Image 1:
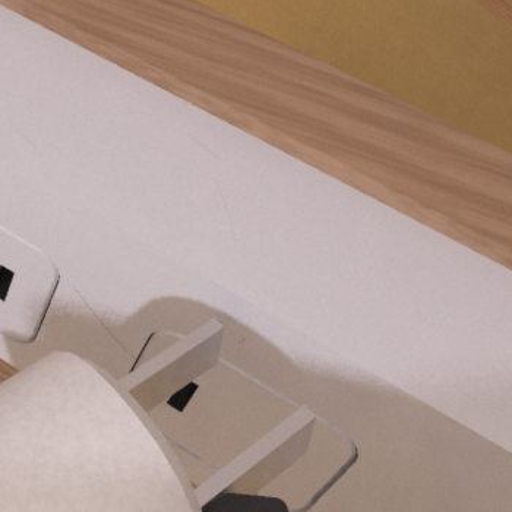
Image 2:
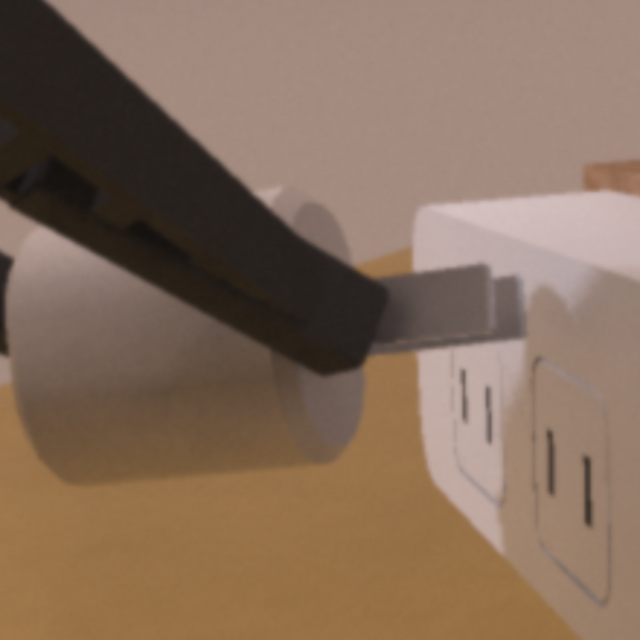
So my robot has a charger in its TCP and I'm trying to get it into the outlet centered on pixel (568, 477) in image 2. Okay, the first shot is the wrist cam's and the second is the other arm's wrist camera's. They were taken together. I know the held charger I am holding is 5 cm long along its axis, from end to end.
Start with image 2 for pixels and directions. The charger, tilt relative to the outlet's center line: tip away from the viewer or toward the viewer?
Toward

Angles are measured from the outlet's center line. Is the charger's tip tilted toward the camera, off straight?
Yes.

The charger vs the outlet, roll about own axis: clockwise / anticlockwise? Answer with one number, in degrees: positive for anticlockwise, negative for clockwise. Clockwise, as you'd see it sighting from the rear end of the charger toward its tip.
14

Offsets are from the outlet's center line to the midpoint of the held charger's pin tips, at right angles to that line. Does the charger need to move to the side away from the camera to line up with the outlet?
Yes

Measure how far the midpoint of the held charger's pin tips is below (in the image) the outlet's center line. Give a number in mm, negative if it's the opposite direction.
-18

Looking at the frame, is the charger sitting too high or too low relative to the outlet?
Too high

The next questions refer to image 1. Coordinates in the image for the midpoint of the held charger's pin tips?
(261, 380)

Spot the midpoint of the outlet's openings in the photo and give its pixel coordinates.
(229, 423)

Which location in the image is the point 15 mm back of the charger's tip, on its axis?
(156, 457)

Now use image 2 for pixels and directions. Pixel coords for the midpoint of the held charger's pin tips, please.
(509, 302)

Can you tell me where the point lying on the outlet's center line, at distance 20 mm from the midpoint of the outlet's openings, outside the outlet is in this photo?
(371, 497)

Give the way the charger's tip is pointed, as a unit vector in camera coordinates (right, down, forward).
[0.93, -0.06, -0.36]

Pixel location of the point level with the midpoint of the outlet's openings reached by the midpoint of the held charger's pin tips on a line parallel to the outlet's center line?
(561, 297)

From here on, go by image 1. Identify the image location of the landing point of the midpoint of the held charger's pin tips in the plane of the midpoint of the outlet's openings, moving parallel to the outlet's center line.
(273, 343)

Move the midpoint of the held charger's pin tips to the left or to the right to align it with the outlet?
Left

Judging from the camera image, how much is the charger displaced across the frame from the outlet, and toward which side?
2 mm toward the right
